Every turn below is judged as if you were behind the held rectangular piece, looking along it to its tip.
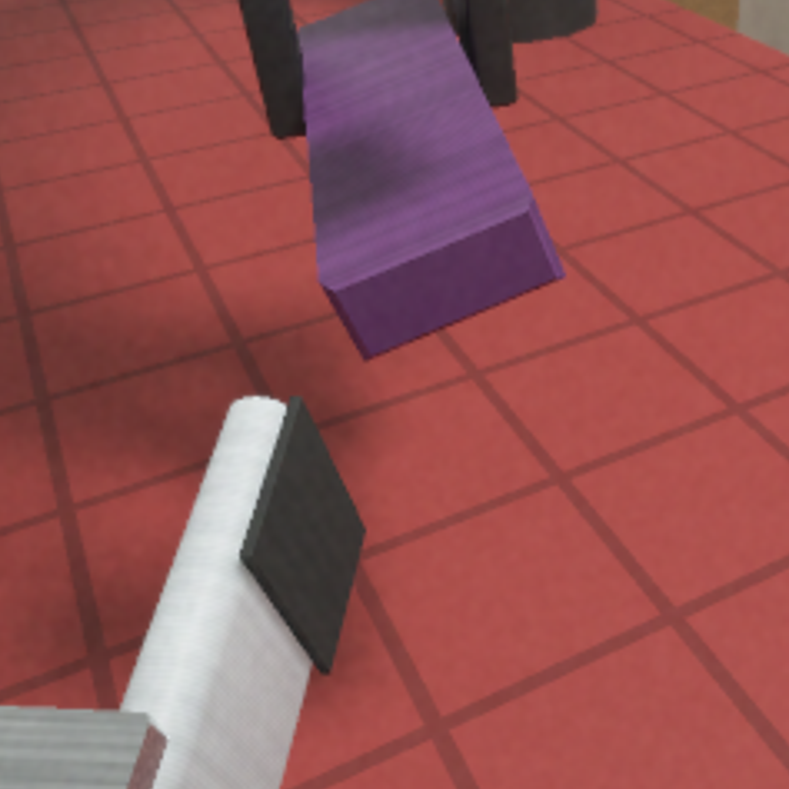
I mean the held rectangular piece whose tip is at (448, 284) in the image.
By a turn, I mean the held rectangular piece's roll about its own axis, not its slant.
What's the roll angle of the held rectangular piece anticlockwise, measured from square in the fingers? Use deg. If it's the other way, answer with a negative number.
-14
